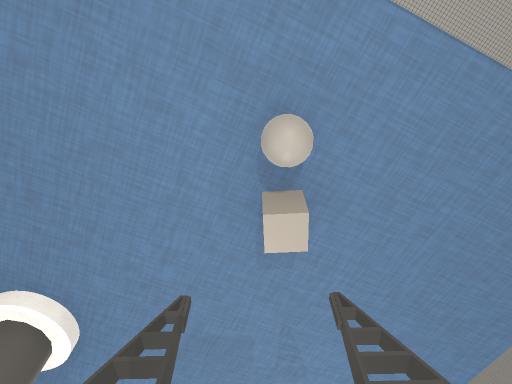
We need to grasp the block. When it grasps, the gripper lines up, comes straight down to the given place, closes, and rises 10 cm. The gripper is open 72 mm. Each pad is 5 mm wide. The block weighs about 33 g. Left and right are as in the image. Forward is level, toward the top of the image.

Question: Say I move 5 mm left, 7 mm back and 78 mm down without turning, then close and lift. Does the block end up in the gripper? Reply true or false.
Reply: false

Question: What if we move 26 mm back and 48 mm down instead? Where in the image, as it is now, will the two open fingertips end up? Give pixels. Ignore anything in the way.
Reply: (206, 274) and (310, 272)

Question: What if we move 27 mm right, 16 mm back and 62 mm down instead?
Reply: (245, 250) and (345, 248)

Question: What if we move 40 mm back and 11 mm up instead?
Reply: (194, 367) and (325, 364)

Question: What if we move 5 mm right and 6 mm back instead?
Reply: (201, 307) and (337, 304)

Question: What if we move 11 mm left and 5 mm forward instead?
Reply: (169, 292) and (309, 289)

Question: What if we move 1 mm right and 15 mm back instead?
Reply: (195, 319) and (328, 316)

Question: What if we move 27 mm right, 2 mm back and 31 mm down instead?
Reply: (244, 262) and (362, 260)
